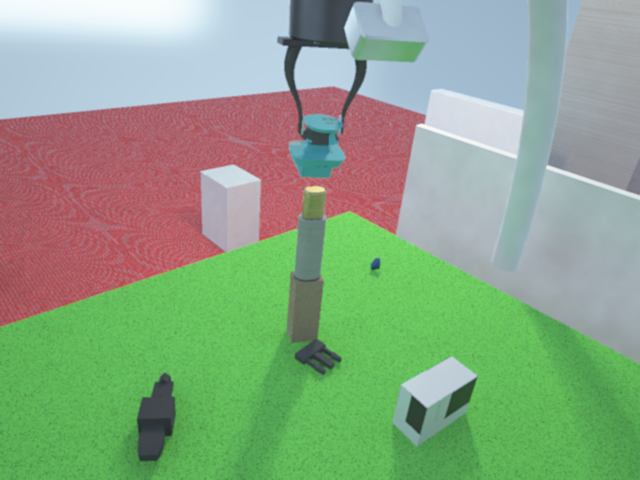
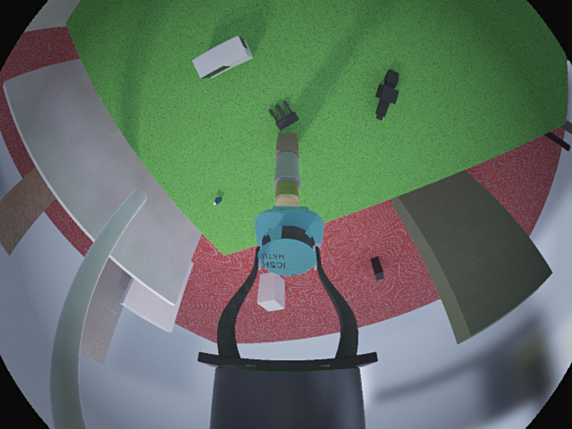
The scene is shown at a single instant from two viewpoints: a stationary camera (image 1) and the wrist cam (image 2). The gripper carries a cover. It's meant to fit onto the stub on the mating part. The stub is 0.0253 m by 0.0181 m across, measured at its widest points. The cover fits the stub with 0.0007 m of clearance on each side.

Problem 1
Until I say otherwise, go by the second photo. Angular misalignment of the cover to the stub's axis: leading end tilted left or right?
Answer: Right

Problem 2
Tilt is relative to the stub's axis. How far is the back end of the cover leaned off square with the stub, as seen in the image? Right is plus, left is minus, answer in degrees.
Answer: -3°

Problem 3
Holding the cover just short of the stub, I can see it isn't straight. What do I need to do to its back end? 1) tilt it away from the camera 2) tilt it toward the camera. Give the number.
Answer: 1

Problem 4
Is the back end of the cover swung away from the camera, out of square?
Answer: No

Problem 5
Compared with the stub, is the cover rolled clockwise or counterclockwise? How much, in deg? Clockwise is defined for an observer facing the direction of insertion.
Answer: 0 degrees

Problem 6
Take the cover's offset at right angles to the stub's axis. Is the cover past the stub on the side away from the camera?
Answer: Yes
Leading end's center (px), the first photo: [312, 171]
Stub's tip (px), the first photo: [315, 189]
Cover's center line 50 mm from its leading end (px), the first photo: [321, 129]
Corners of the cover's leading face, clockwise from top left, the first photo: [295, 164], [323, 165], [330, 178], [300, 177]
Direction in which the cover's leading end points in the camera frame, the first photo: [-0.19, 0.76, 0.61]
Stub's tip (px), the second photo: [287, 202]
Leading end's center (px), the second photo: [290, 218]
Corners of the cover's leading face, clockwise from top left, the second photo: [272, 205], [308, 206], [307, 230], [273, 229]
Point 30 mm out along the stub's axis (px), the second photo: [287, 222]
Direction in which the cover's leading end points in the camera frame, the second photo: [0.05, -0.47, 0.88]
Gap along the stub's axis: 19.3 mm
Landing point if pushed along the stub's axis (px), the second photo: [290, 206]
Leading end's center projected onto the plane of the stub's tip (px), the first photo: [311, 187]
